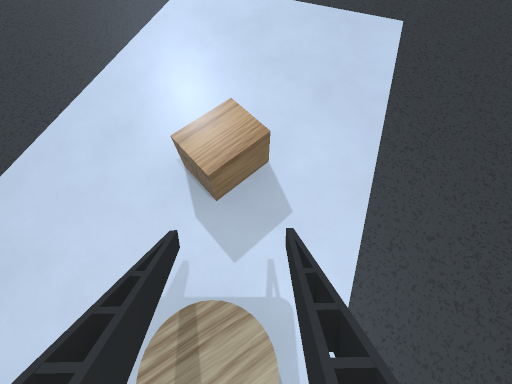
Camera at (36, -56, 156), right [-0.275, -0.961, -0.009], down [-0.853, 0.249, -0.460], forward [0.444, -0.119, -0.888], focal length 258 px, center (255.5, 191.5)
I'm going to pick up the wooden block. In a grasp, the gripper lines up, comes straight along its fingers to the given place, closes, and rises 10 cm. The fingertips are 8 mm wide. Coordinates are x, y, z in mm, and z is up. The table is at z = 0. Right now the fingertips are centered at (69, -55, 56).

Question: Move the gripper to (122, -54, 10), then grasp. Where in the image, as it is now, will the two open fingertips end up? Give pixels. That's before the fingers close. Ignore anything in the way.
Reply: (186, 184) and (252, 183)

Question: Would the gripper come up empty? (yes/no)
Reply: yes

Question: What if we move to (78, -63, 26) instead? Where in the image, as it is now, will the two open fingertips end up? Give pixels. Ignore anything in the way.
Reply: (207, 236) and (289, 234)

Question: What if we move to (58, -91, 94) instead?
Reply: (280, 199) and (439, 196)

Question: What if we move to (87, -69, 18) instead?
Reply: (217, 222) and (293, 221)

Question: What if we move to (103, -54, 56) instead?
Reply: (165, 171) and (259, 169)

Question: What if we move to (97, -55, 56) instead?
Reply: (169, 181) and (265, 179)

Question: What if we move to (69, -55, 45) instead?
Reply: (185, 246) and (283, 244)
